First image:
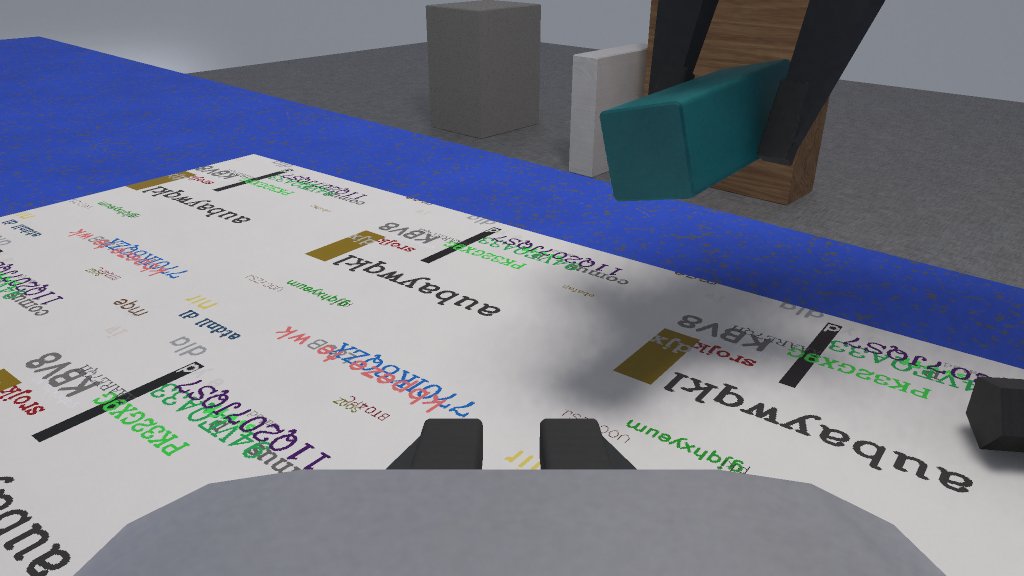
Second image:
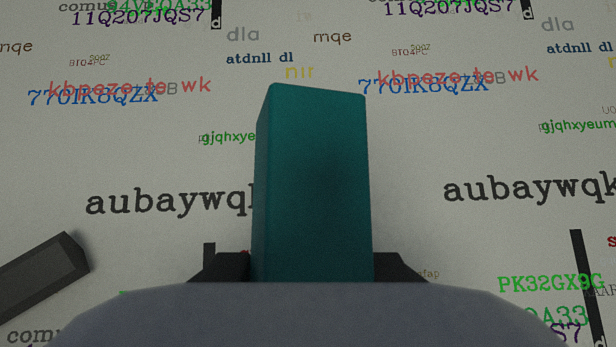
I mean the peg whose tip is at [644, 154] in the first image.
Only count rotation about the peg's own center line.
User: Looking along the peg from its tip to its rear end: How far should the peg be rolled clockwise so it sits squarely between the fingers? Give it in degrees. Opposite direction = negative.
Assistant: +15
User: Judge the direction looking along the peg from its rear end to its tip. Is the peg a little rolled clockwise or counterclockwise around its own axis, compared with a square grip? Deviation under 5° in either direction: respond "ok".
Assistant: clockwise
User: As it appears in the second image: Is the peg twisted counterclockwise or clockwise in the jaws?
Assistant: clockwise
